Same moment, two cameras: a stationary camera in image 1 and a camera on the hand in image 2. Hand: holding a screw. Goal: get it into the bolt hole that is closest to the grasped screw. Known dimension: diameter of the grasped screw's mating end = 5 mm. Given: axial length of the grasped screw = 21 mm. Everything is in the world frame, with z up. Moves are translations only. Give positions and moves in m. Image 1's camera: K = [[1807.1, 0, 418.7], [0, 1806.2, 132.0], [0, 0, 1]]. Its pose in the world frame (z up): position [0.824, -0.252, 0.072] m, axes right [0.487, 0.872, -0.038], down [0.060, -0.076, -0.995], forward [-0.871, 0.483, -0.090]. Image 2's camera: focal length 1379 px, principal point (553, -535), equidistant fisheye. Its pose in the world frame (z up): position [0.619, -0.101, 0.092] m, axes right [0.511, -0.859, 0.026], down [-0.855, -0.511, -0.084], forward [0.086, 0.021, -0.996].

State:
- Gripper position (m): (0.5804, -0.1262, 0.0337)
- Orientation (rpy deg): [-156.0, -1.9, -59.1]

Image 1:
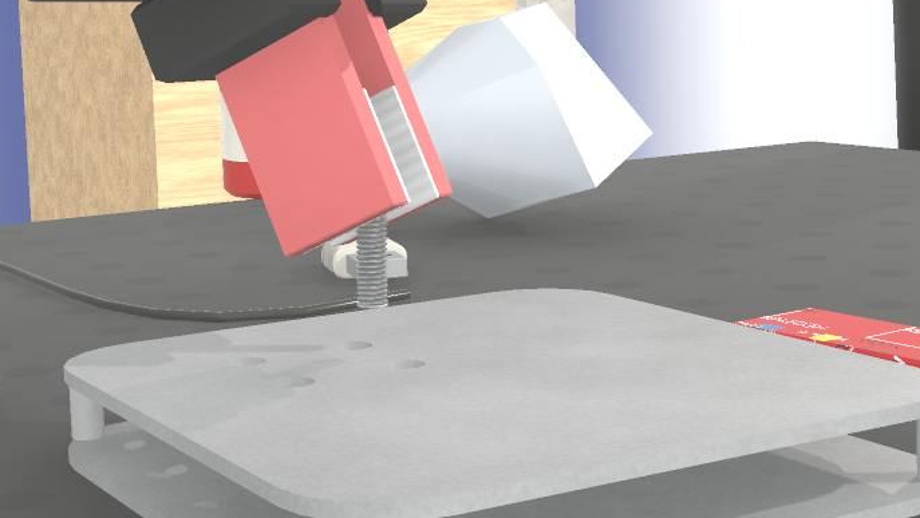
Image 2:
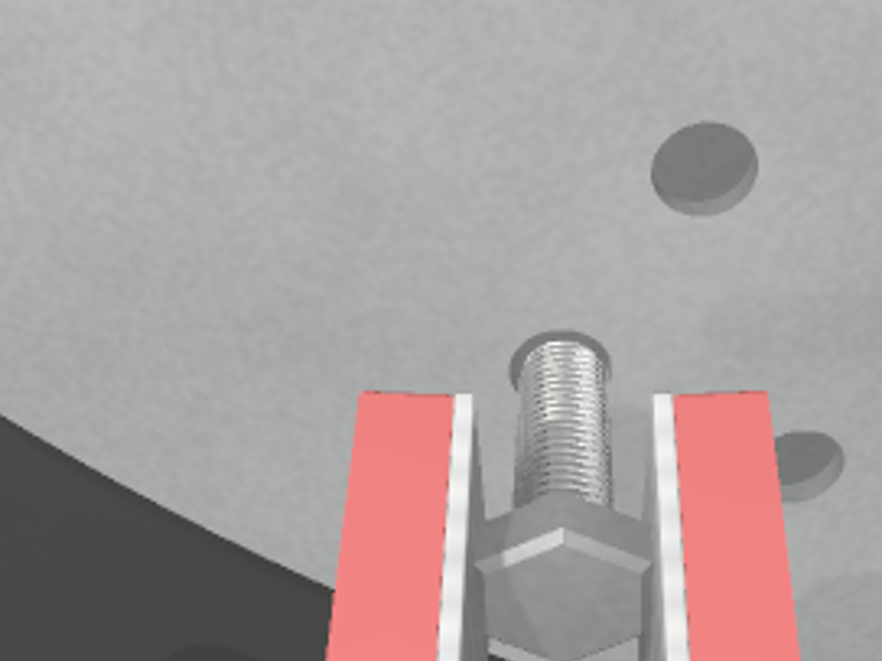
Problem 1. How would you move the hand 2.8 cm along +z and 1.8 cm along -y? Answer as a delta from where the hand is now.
(0.0000, -0.0180, 0.0280)
